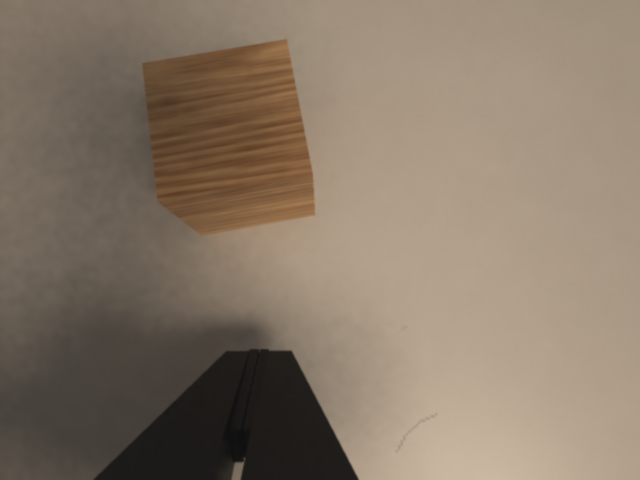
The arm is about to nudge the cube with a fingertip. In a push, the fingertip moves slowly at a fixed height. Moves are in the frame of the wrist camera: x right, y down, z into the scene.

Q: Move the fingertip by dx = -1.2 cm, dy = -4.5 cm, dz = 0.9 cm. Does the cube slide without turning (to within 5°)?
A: No
